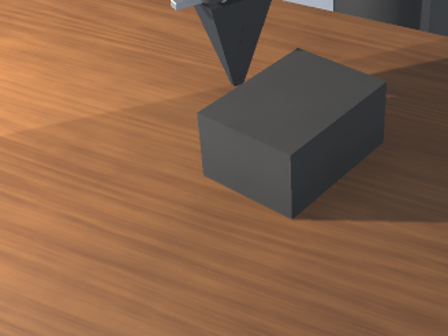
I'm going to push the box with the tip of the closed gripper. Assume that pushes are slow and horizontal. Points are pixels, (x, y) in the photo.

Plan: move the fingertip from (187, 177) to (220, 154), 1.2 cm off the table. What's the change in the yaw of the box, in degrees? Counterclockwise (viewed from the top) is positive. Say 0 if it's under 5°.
-16
